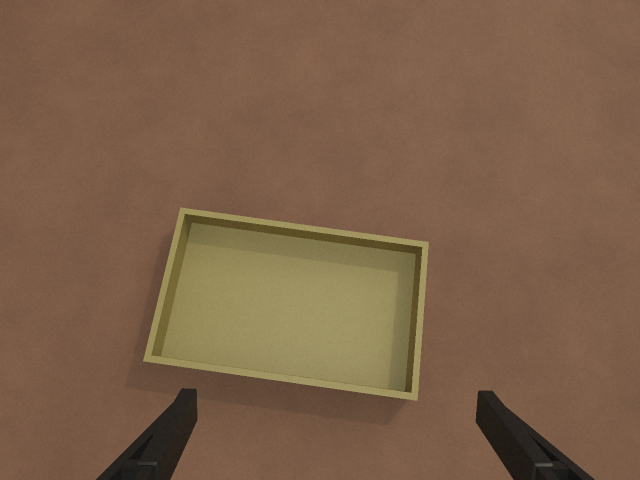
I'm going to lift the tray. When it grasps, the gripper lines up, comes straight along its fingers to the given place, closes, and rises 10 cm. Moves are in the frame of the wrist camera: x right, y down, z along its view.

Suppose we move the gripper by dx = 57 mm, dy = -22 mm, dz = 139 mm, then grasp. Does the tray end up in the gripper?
No.

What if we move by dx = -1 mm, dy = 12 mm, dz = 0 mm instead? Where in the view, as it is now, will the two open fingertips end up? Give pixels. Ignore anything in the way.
(193, 440) and (472, 441)

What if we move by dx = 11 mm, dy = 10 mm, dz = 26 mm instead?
(245, 405) and (480, 406)
